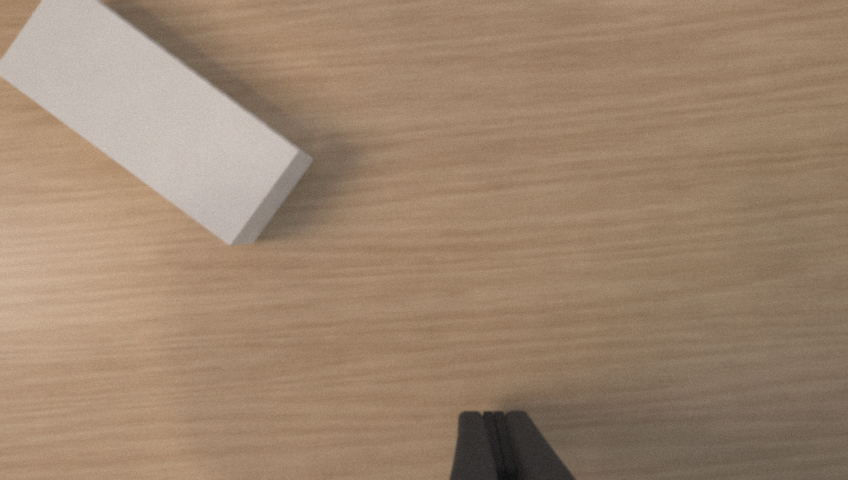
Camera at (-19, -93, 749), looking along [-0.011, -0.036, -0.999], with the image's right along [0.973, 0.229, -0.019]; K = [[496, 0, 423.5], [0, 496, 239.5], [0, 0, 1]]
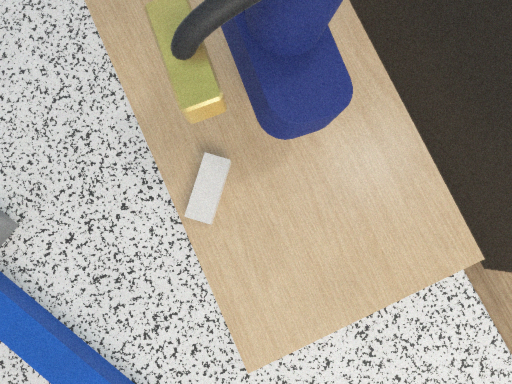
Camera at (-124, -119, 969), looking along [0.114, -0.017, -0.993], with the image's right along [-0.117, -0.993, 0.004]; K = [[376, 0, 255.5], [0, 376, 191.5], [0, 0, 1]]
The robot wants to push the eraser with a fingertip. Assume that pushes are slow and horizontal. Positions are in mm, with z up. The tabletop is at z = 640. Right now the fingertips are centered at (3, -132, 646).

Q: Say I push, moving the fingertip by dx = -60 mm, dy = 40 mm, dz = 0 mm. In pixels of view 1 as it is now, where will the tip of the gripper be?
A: (258, 180)

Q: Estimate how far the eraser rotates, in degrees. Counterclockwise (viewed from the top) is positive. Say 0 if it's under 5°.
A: 0
